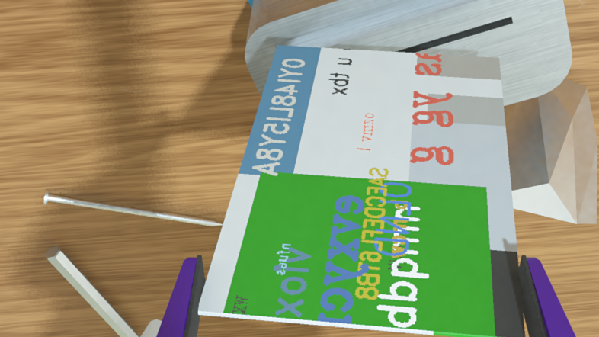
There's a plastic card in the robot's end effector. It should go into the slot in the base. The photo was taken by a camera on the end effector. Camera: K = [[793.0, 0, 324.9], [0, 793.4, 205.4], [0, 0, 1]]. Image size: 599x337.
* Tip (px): (386, 52)
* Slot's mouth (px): (406, 51)
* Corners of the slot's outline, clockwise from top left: (306, 78), (510, 16), (511, 23), (309, 84)
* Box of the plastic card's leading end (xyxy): [282, 45, 493, 60]
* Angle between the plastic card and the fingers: 7°
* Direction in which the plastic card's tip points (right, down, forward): [0.11, -0.67, 0.74]
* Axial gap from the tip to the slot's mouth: 11 mm
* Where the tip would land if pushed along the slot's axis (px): (384, 31)
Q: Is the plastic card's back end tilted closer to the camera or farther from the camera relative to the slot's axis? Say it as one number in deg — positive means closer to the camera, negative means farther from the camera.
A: -1
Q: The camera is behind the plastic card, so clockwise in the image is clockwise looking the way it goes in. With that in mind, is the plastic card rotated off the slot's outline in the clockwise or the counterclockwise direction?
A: It's rotated off in the clockwise direction.
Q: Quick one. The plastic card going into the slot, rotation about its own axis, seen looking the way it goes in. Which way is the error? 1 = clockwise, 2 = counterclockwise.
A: 1
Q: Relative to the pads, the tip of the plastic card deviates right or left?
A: Right
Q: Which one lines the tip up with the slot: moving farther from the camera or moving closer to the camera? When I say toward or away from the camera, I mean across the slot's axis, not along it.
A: Farther
